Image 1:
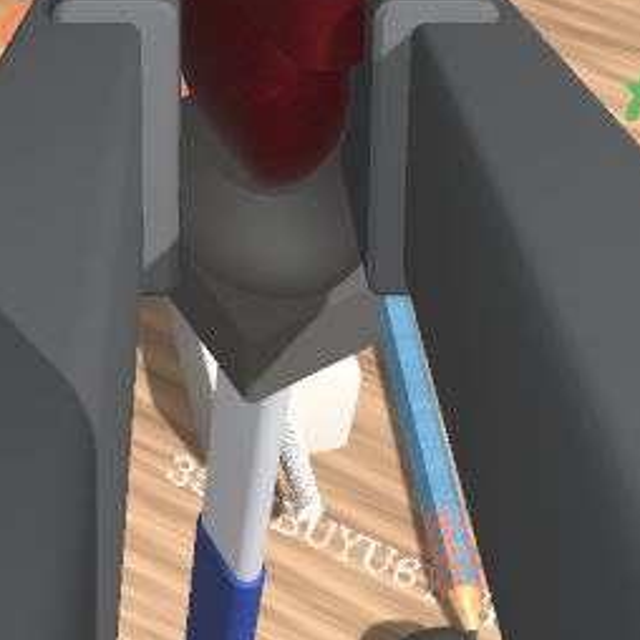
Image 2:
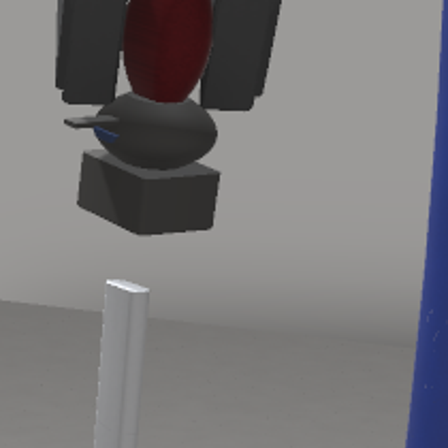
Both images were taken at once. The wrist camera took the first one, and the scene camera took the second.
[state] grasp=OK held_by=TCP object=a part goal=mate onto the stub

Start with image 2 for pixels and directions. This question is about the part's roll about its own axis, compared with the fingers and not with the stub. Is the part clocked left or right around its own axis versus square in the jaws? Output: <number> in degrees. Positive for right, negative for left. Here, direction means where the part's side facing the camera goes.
30
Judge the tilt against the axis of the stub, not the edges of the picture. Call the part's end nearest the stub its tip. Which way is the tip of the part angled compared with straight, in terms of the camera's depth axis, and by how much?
Away from the camera, 4°
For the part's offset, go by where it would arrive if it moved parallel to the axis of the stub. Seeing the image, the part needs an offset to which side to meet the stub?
The left
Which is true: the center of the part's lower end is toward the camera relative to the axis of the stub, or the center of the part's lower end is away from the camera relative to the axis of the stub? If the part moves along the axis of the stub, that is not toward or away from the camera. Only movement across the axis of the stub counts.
Away
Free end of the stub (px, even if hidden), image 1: (263, 301)
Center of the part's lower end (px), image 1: (253, 292)
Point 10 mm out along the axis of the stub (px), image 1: (271, 234)
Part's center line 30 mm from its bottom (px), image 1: (263, 27)
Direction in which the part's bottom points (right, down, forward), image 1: [0.00, 0.72, 0.69]
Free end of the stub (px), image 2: (127, 285)
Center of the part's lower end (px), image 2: (143, 217)
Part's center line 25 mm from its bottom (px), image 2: (165, 45)
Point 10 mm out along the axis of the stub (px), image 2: (133, 218)
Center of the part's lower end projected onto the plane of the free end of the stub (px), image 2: (138, 278)
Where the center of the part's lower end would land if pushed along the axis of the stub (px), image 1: (246, 353)
